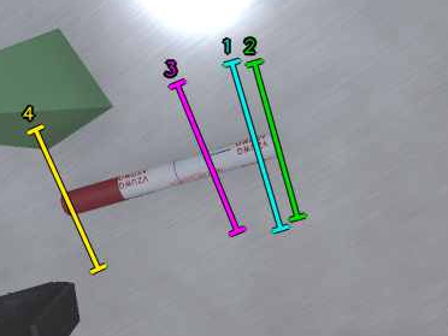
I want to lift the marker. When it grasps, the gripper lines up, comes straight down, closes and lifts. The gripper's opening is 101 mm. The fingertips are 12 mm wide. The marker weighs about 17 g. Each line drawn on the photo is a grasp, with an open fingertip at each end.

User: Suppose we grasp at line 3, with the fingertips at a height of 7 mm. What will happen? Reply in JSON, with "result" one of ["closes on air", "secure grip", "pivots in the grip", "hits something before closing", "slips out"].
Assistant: {"result": "secure grip"}
